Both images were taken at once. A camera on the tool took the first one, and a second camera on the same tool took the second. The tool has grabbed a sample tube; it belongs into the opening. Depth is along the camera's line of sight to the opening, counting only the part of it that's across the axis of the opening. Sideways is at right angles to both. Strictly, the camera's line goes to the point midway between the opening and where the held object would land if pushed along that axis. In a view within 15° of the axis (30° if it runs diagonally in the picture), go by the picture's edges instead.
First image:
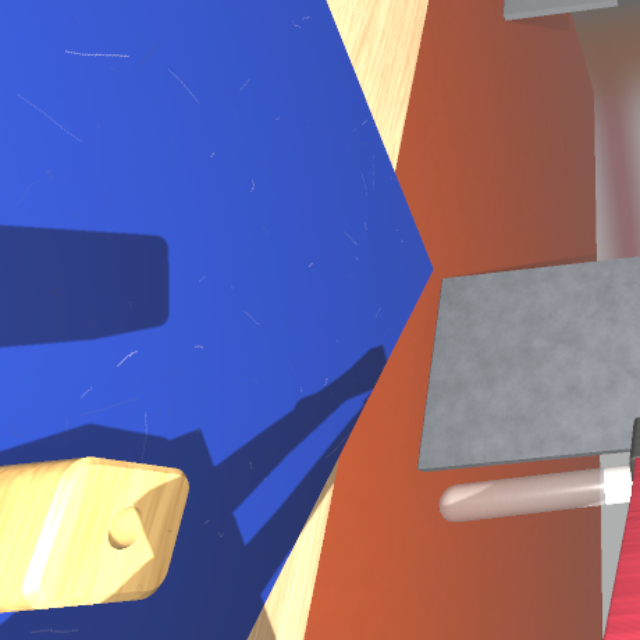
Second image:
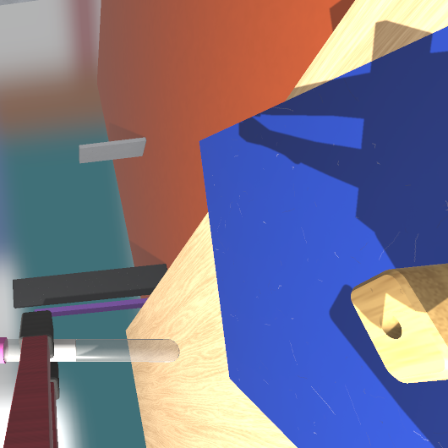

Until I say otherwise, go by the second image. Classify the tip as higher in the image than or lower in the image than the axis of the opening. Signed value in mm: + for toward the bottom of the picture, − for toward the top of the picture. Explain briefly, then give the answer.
Tip at (179, 350), opening at (390, 325)
Gap along the axis ≈ 81.5 mm
Pushed straight in, it lands at (396, 329)
Its miss has a component of 4.9 px toward the bottom of the picture
Scale that way ≈ 3.03 px/mm
Offset = 4.9 / 3.03 = 1.6 mm
Answer: 1.6
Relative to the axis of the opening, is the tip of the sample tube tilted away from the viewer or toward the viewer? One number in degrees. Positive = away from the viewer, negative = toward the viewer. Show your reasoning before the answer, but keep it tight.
If it were straight, the sample tube would be seen about 76° from end-on
It's seen about 78° from end-on
Its back end leans 78 - 76 = 2° away from the viewer, so its tip points toward the viewer
Answer: -2
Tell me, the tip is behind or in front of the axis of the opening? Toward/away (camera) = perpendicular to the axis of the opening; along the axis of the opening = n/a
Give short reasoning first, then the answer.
The second image: tip at (179, 350), opening at (390, 325)
The first image: tip at (440, 505), opening at (126, 527)
Let g be the gap along the axis, d the offset away from the second image's camera, and s the offset downward in the second image
s ≈ 1.6 mm
In the second image it looks 64.1 mm out along the axis: 0.8 g + 0.6 d = 64.1
In the first image it looks 1.7 mm across the axis (down is positive): -0.97 d - 0.24 s = 1.7
Solving: g = 81.7 mm, d = -2.1 mm
Answer: in front
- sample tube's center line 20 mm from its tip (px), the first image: (523, 495)
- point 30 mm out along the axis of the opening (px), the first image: (241, 516)
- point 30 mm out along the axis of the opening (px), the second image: (310, 333)
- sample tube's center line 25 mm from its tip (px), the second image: (113, 350)
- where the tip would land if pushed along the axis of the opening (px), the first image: (116, 536)
